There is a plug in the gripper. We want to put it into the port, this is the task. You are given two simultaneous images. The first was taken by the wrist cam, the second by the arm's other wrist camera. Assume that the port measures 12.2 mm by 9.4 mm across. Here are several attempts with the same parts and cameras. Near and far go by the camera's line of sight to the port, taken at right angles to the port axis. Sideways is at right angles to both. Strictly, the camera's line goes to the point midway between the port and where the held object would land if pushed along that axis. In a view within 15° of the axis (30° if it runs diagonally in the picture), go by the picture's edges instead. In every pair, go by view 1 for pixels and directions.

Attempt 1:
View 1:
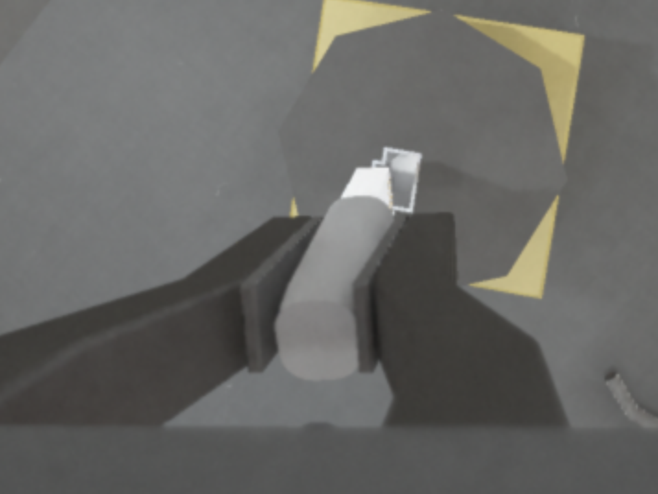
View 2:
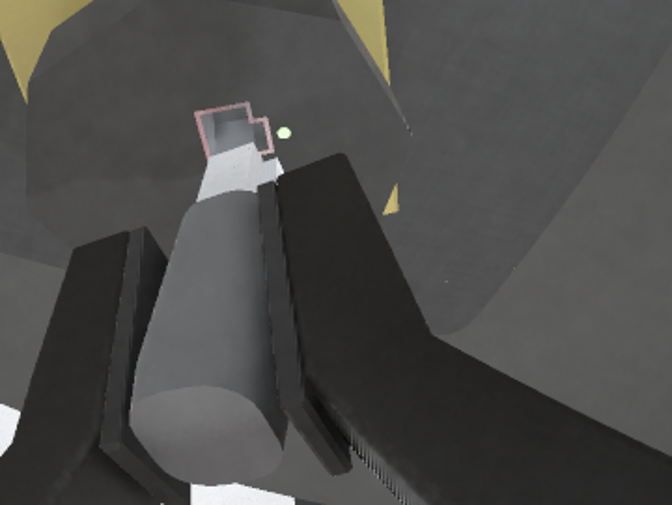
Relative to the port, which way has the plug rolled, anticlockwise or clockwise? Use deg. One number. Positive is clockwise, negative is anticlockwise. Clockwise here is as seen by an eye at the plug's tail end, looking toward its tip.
-12

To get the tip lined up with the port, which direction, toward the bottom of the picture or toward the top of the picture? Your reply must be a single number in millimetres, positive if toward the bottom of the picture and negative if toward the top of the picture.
-1

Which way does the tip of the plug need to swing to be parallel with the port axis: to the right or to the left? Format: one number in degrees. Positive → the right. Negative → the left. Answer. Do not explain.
3

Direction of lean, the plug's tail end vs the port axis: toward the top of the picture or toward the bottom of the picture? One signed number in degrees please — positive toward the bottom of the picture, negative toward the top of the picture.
14

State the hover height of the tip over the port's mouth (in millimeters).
12

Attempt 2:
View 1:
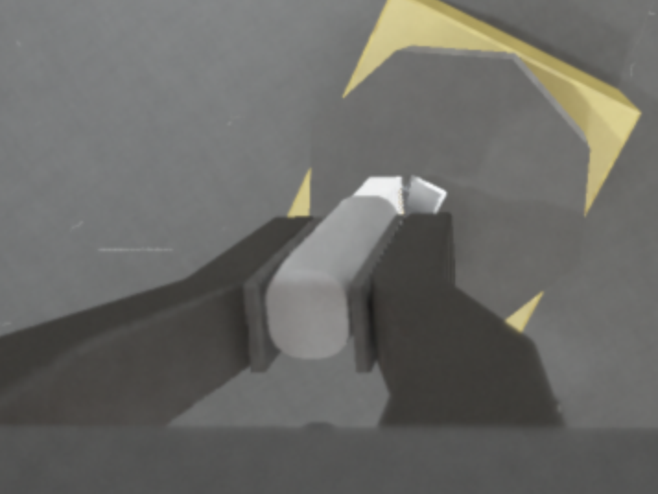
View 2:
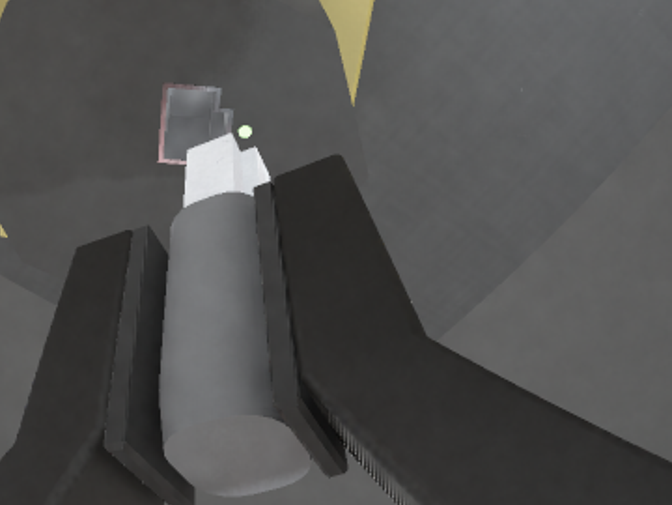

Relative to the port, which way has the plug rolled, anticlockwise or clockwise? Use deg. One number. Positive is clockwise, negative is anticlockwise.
-29

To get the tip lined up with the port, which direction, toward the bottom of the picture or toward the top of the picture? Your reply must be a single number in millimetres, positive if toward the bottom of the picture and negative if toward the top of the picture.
4

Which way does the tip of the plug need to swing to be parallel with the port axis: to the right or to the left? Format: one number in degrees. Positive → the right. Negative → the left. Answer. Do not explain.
0

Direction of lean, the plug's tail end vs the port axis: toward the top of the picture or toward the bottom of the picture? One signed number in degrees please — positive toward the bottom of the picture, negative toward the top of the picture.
0

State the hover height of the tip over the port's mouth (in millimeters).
10

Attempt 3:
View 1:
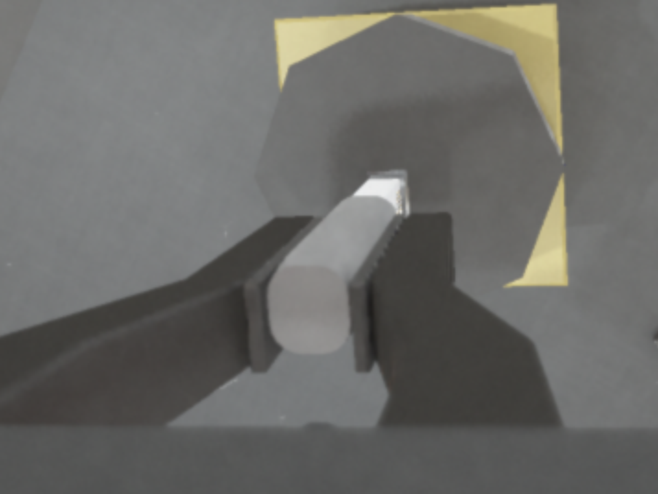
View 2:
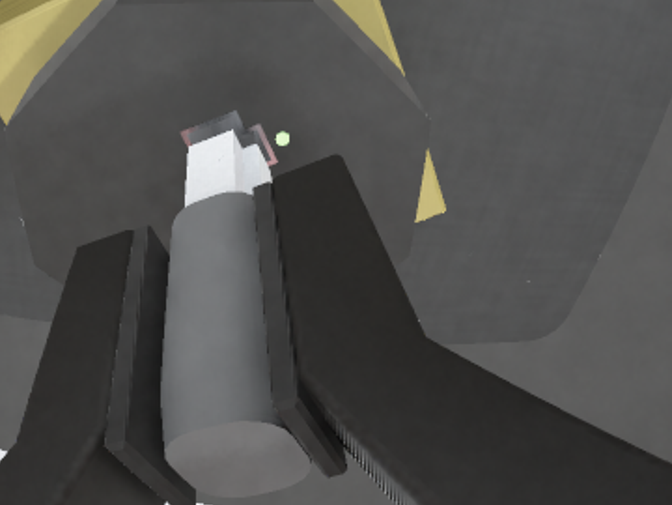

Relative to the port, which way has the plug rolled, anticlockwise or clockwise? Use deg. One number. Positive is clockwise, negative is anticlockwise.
0

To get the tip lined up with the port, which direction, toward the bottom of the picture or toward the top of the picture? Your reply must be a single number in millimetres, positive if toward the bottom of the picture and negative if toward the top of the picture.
0

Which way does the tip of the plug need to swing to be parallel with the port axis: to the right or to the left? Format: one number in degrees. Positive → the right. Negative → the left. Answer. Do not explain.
0

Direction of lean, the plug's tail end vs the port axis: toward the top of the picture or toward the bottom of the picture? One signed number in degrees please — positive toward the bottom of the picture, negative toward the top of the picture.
0

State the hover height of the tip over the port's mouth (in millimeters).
3

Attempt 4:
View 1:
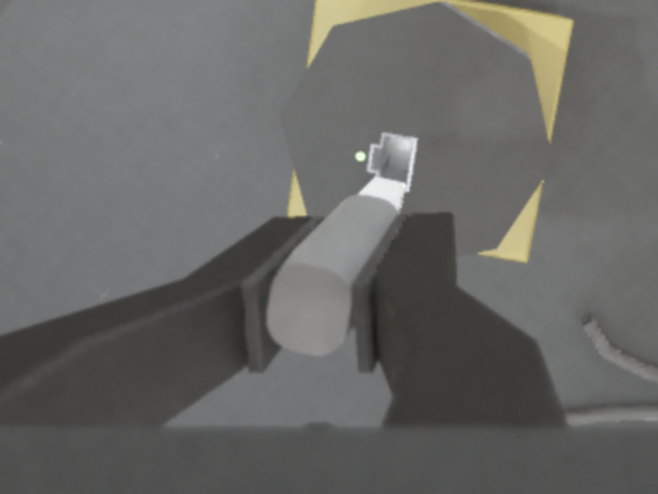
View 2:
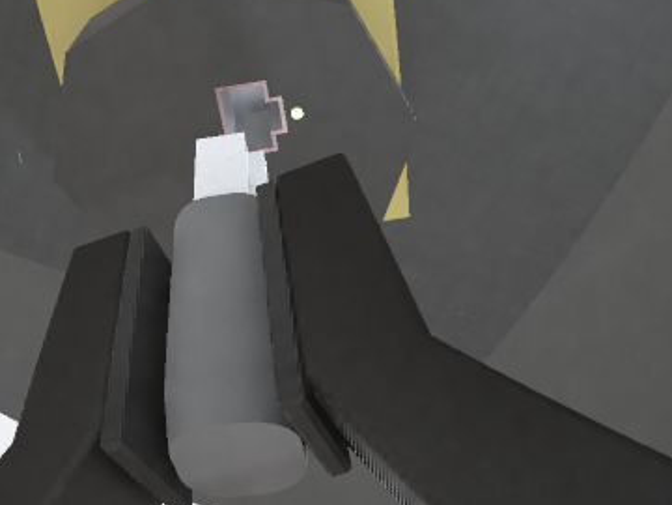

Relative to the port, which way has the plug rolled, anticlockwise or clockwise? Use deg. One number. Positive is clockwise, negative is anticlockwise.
1

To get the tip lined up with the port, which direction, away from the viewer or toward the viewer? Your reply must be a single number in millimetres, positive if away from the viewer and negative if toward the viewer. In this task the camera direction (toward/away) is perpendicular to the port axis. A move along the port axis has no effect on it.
-2

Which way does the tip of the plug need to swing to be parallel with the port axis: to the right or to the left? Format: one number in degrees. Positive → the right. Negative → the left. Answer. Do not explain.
-3

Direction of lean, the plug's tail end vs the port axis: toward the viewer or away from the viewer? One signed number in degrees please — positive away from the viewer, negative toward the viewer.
-1

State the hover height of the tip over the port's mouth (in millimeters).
21
